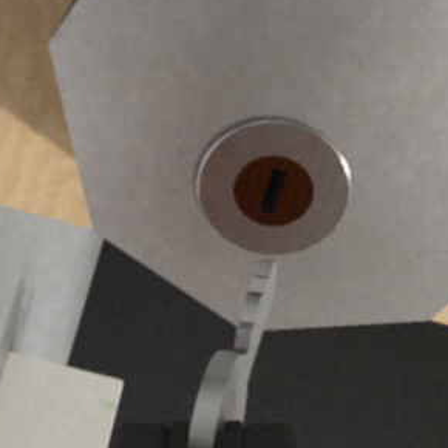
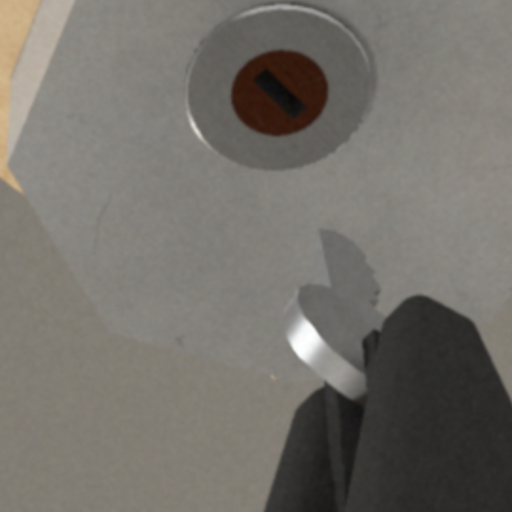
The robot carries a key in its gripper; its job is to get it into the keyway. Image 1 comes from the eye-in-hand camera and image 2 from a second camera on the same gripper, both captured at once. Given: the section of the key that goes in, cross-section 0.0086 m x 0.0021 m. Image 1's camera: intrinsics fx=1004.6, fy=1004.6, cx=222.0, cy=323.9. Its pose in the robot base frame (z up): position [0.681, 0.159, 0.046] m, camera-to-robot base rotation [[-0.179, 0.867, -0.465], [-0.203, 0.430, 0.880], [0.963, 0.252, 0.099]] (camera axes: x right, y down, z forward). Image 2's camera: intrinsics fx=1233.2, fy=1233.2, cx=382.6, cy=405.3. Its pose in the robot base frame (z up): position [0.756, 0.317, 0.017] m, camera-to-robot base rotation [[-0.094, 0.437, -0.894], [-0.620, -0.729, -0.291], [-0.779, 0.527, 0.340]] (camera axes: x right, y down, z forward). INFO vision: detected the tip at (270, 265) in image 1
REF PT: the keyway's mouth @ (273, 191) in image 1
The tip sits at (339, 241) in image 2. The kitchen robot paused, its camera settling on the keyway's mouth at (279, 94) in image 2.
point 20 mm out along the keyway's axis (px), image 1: (269, 250)
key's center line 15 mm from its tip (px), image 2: (350, 289)
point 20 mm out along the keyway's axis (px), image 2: (298, 172)
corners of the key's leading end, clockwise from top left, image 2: (335, 230), (351, 240), (342, 252), (326, 243)
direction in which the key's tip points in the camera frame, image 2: [-0.13, -0.51, 0.85]
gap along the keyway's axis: 32.0 mm
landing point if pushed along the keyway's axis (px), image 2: (305, 110)
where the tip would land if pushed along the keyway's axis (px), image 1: (276, 167)
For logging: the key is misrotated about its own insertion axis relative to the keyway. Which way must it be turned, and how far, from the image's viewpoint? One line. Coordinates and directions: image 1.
clockwise 15 degrees
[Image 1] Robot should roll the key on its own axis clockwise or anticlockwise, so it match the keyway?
clockwise
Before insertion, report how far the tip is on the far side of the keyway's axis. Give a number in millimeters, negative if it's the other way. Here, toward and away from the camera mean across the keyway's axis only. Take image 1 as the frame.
-5.0
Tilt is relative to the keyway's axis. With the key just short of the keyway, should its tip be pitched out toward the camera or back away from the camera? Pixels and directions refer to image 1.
Back away from the camera
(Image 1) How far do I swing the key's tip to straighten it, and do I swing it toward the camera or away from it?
12°, away from the camera
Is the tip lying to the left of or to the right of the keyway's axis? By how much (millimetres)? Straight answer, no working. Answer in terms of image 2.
3.1 mm right
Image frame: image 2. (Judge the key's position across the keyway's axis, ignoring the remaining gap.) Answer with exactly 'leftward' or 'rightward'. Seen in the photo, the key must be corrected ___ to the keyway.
leftward
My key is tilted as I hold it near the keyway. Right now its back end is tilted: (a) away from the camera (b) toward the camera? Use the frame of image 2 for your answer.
b
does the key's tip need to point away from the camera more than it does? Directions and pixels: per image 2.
no
